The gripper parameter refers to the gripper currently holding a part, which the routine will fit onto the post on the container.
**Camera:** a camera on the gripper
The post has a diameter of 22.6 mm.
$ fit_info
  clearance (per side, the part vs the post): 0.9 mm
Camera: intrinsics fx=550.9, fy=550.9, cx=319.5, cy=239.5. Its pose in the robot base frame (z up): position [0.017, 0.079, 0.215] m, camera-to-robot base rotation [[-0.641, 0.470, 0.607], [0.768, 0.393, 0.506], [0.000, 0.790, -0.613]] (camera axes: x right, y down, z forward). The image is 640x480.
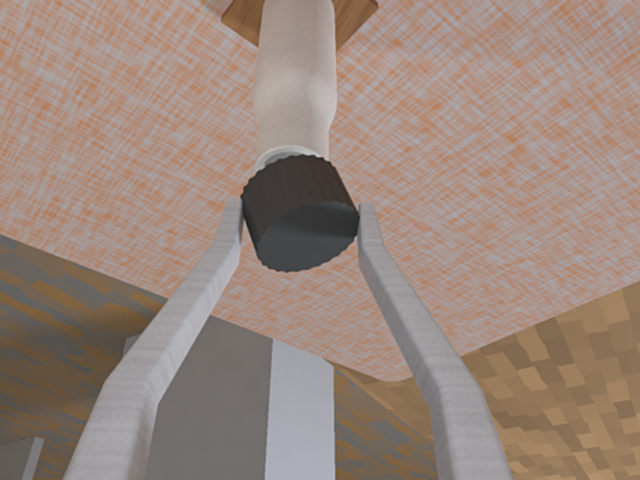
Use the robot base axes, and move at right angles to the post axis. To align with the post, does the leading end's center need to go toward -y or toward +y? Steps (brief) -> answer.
Move to the right ≈ 0.2 mm, along [-0.58, 0.81, 0.00]
Move further from the camera ≈ 4.6 mm, along [0.81, 0.58, 0.00]
y: 0.2 × 0.81 + 4.6 × 0.58 = 2.8 mm
Answer: +y
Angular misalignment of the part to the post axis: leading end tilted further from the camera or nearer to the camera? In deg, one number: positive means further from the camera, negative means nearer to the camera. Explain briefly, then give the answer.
Leading end at (290, 192)
10 mm back along its center line: (301, 218)
If it were straight, that would be at (288, 219)
The difference has a component of 0.2 px further from the camera
At about 2.35 px/mm, that's 0.2 / 2.35 = 0.1 mm
Its tail end leans asin(0.1 / 10) = 1° that way, so its leading end points nearer to the camera
Answer: -1
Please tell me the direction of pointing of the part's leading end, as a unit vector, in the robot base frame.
[0.19, -0.28, -0.94]
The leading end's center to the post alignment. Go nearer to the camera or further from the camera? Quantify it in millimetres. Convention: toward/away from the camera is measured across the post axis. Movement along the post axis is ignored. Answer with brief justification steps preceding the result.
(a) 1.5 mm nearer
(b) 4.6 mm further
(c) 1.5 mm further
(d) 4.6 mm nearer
Leading end at (290, 192), post at (291, 174)
Gap along the axis ≈ 12.0 mm
Pushed straight on, it lands at (291, 163)
Its miss has a component of 11.0 px nearer to the camera
Scale that way ≈ 2.38 px/mm
Offset = 11.0 / 2.38 = 4.6 mm
Answer: b
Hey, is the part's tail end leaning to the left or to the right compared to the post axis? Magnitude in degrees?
20 deg right
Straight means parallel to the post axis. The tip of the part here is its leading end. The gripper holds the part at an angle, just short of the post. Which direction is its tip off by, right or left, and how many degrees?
Left, 20 degrees
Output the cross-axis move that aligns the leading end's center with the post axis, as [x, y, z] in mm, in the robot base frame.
[3.7, 2.8, 0.0]
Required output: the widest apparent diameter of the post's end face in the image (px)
71
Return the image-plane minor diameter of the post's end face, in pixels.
50
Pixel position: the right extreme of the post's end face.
(327, 175)
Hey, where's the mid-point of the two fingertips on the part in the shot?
(300, 212)
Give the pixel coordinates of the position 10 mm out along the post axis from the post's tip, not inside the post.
(290, 198)
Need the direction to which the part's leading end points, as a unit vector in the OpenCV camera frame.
[-0.33, -0.76, 0.55]
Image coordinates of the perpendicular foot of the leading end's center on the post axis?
(290, 203)
